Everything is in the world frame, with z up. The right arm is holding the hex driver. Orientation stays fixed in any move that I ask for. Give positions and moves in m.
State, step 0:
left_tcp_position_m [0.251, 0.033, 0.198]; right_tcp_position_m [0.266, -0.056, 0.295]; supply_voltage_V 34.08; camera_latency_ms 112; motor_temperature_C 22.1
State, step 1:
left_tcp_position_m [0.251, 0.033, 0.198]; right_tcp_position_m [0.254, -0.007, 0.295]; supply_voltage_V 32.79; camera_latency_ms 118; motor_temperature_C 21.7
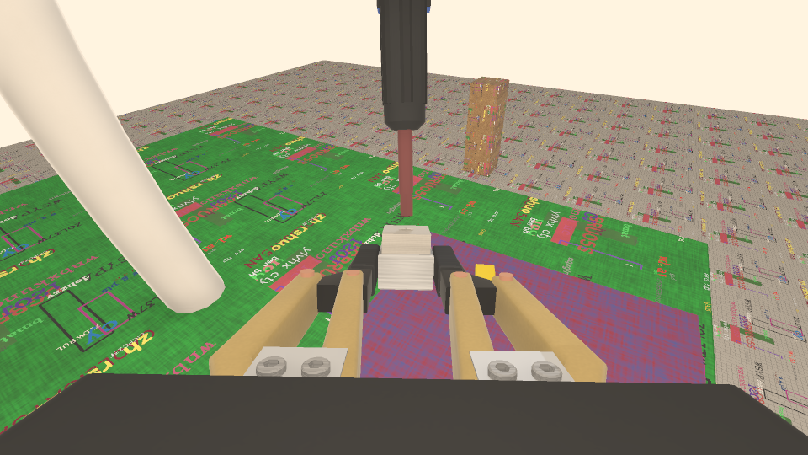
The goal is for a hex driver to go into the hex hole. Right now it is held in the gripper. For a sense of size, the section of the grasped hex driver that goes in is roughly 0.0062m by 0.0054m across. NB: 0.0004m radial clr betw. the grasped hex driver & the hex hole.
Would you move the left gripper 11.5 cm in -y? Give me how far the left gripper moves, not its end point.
[0.000, -0.115, 0.000]

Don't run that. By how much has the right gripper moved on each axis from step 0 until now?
[-0.012, 0.049, 0.000]
